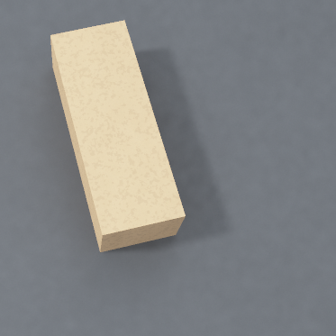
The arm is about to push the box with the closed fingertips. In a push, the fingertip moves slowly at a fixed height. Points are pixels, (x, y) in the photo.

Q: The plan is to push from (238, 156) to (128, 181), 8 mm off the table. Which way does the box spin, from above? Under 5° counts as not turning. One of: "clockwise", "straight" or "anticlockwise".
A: clockwise
